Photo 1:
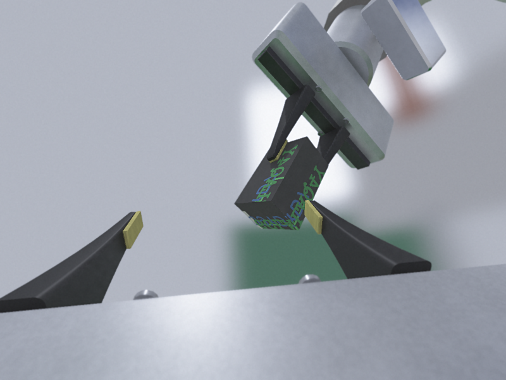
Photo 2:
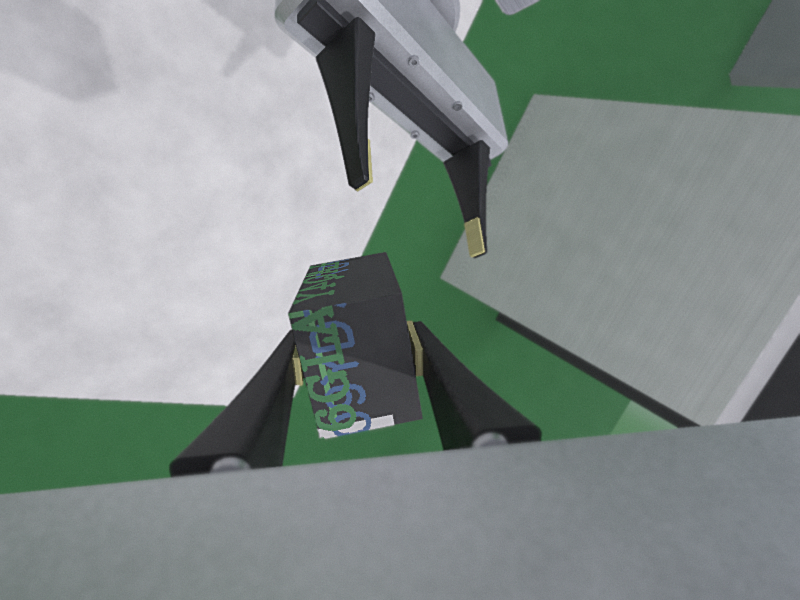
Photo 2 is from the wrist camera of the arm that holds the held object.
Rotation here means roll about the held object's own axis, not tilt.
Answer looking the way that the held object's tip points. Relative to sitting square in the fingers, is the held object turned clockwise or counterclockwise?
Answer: counterclockwise
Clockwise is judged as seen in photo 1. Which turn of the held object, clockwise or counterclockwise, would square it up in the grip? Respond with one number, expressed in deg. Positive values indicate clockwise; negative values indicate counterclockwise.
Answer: -8
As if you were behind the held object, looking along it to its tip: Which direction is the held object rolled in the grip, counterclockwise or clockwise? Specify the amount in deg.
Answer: 8° counterclockwise
